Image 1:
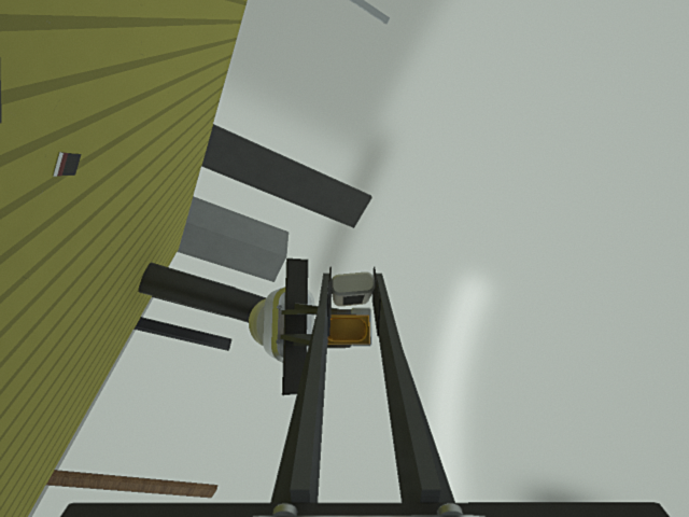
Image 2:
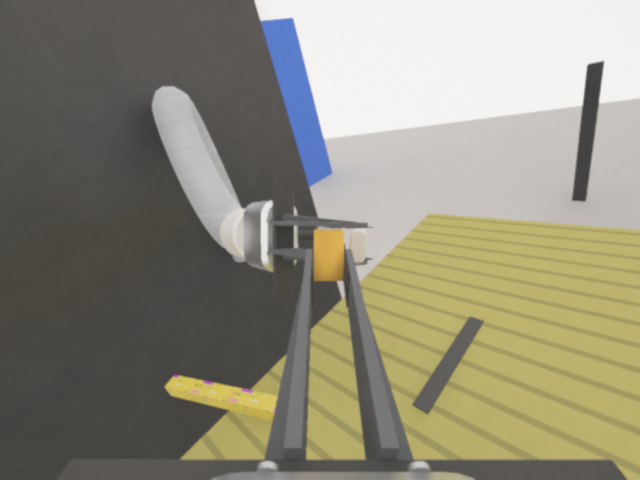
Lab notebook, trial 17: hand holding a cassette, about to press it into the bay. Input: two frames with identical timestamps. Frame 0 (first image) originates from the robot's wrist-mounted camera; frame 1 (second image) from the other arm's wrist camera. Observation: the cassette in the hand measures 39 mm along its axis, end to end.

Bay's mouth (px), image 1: [345, 329]
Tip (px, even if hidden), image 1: [351, 296]
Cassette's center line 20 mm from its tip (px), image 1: [352, 290]
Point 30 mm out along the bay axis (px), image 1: [346, 331]
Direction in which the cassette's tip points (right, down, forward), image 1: [-0.01, 0.29, 0.96]
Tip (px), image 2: [357, 246]
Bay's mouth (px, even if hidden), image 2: [327, 251]
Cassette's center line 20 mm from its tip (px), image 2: [357, 244]
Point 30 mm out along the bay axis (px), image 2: [326, 247]

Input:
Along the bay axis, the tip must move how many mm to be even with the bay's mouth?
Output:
Can't tell exactly from this far: roughly 0 to 10 mm. A closer look would help.
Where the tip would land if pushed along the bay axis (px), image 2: [357, 246]
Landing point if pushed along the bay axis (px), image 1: [351, 296]

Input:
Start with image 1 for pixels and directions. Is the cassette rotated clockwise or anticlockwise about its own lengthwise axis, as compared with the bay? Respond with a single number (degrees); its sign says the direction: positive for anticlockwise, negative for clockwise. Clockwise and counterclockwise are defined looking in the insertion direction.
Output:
5.5

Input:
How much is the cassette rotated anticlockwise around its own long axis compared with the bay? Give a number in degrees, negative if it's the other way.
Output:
5.5

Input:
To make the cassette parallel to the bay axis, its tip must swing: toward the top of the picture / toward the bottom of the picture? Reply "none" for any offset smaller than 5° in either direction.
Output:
Up

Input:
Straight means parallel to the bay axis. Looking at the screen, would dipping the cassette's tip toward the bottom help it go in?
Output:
No

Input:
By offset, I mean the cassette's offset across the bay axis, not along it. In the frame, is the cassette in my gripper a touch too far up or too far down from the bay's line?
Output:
up

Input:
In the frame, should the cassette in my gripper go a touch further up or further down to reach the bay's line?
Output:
down

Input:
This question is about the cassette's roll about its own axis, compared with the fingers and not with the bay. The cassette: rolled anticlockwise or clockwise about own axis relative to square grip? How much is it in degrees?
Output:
5.5° anticlockwise
